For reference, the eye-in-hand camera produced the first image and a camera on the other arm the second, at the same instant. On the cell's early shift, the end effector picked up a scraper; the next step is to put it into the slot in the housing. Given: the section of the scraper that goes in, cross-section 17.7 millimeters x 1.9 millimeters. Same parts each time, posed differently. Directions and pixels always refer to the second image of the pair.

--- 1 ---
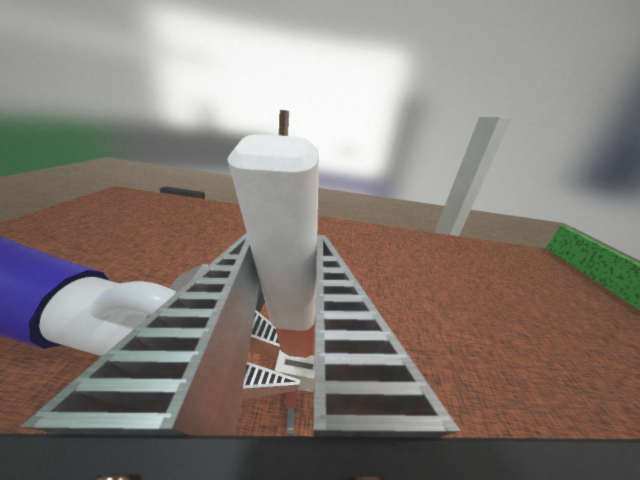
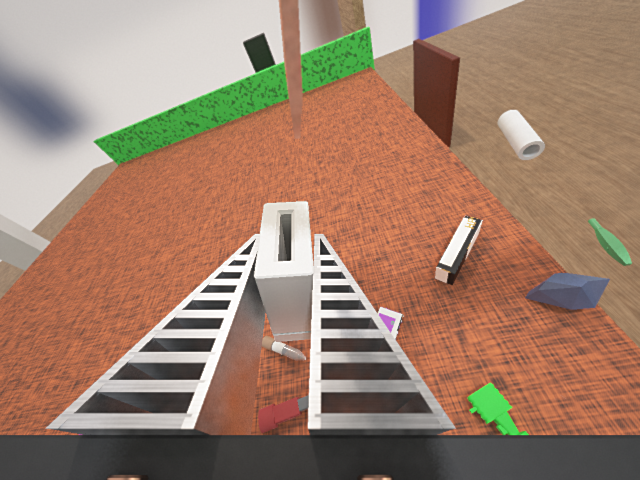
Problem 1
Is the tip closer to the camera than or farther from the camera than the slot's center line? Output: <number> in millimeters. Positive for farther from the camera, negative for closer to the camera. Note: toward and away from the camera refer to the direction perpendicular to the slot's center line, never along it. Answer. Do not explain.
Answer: -2.4
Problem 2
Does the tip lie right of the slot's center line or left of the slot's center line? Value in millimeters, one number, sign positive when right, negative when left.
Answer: 4.9
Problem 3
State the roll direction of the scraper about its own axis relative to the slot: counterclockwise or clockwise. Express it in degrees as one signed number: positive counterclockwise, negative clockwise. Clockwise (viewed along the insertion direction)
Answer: 3
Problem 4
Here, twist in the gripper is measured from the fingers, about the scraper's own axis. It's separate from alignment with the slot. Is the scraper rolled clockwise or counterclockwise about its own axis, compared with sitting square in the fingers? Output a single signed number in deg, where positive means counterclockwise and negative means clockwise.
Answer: -4
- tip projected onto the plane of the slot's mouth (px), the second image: [303, 236]

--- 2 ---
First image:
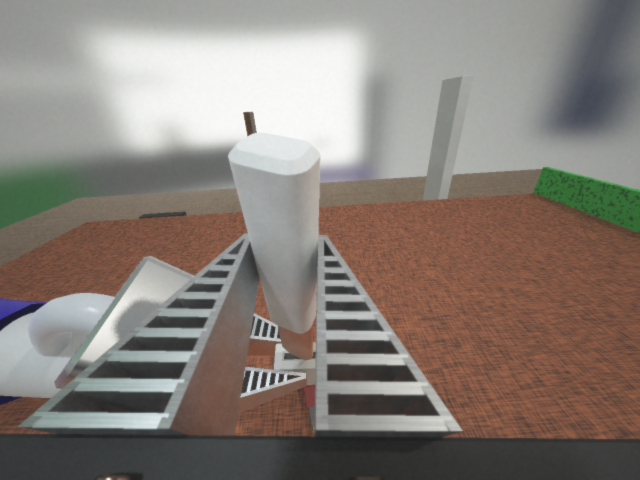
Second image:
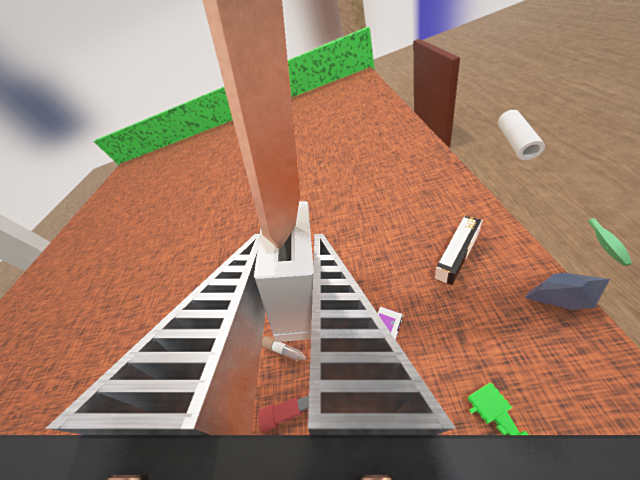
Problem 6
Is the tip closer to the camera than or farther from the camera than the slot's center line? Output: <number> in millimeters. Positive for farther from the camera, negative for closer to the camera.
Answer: -1.7
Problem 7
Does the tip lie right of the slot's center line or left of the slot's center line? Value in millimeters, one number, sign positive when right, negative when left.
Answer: 0.4
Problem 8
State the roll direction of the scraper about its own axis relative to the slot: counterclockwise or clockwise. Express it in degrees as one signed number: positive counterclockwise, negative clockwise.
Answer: -24
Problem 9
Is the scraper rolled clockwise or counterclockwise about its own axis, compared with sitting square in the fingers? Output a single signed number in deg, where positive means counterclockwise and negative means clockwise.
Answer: -21
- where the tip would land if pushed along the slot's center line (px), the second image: [287, 236]
